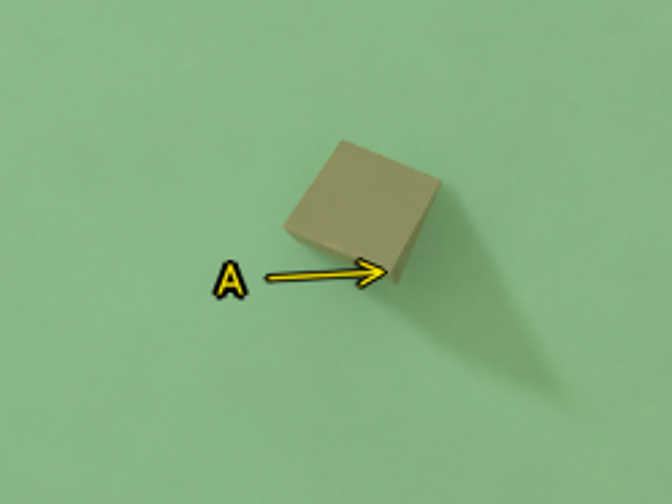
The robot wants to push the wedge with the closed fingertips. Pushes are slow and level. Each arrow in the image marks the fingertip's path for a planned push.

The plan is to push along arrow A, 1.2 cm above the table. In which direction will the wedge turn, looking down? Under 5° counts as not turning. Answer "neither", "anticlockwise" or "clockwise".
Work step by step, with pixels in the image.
The push goes from (268, 278) to (381, 272).
In the image, it goes mostly right.
The center of mass is at (360, 221).
The push's line passes below the center of mass.
Pushing right, below the center of mass, turns it counterclockwise.
Answer: anticlockwise
